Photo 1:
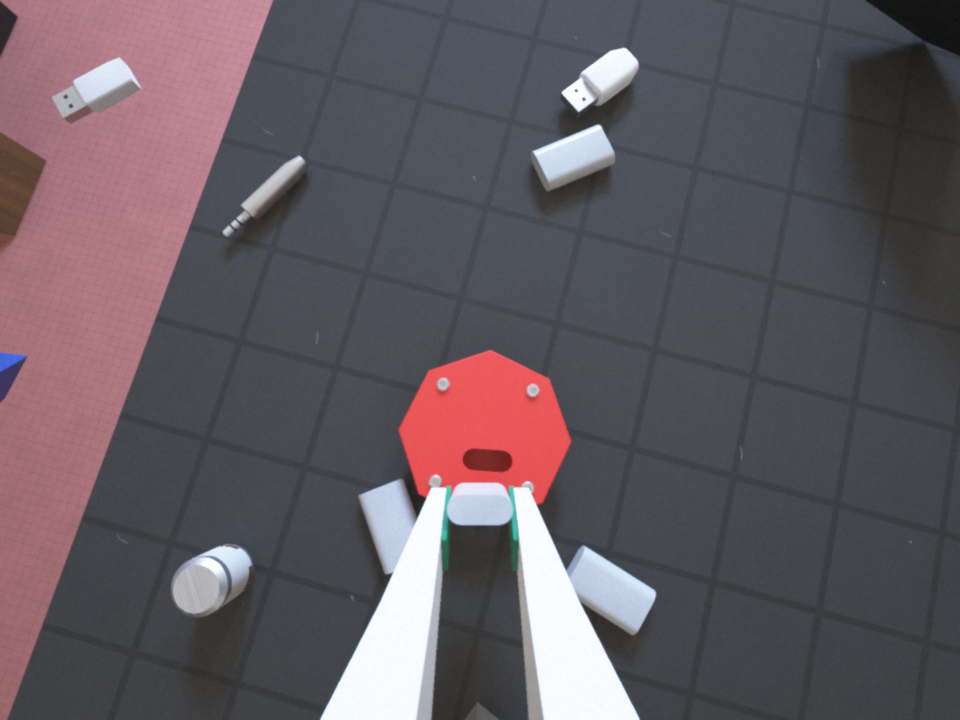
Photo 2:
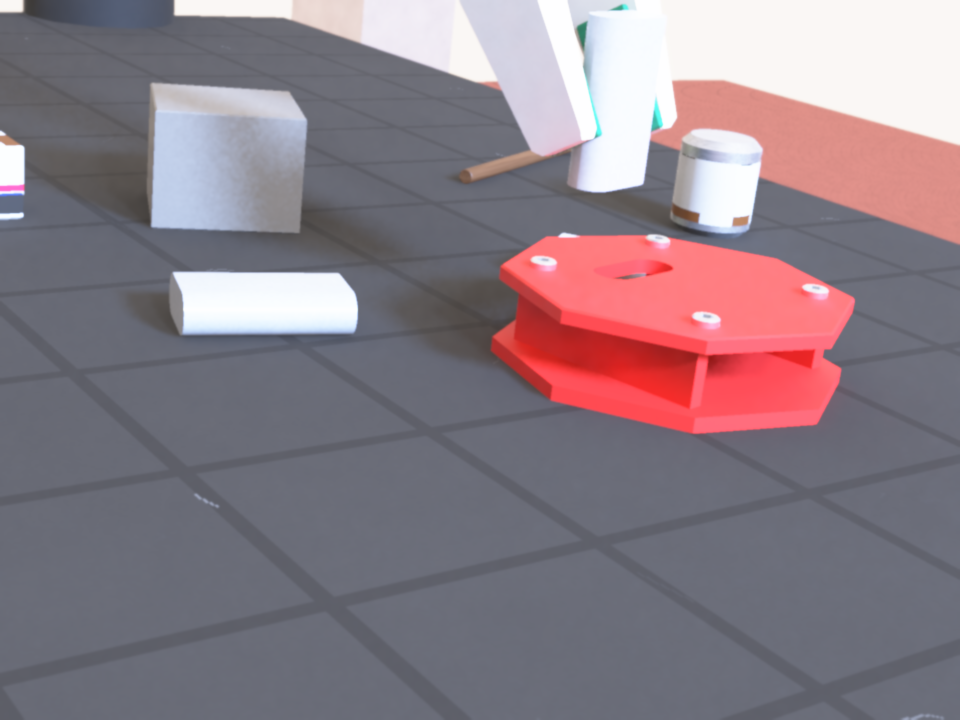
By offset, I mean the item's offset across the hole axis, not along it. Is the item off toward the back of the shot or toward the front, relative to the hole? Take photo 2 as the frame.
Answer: Toward the back
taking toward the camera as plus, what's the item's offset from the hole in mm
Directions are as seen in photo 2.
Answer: -8.3 mm
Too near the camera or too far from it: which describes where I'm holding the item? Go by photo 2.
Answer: Too far from it.
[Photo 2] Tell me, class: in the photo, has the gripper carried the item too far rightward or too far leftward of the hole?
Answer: It has carried it too far leftward.
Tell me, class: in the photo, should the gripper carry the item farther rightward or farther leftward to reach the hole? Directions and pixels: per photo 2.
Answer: It should carry it farther rightward.
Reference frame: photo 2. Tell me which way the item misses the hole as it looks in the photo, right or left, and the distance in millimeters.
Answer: Left, 7.5 millimeters
